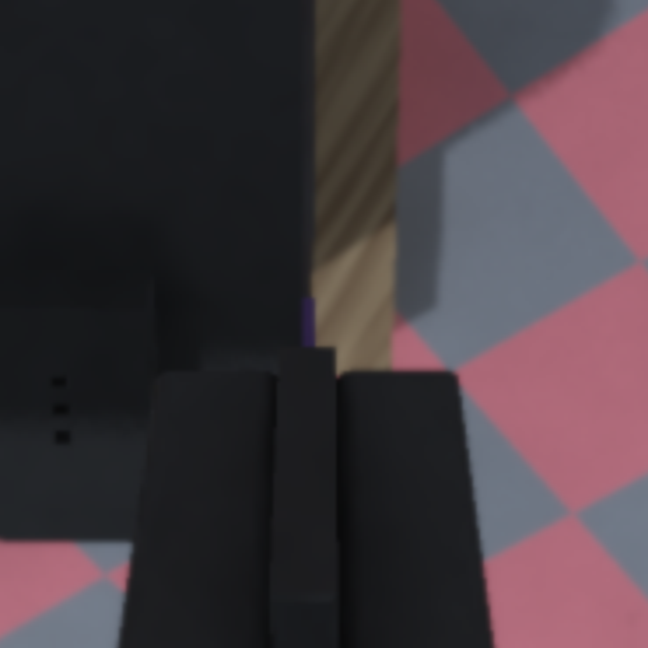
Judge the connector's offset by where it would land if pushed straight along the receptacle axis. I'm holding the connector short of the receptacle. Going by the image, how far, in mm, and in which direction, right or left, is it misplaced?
16 mm, right

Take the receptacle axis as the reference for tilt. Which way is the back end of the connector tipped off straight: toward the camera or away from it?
The back end is tipped away from the camera.

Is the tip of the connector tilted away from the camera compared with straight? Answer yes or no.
no

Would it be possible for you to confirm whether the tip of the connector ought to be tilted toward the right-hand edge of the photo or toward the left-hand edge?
It ought to be tilted toward the right-hand edge.

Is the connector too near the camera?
Yes

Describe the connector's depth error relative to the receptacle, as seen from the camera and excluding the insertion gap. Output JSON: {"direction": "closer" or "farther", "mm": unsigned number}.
{"direction": "closer", "mm": 16}

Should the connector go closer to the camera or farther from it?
Farther
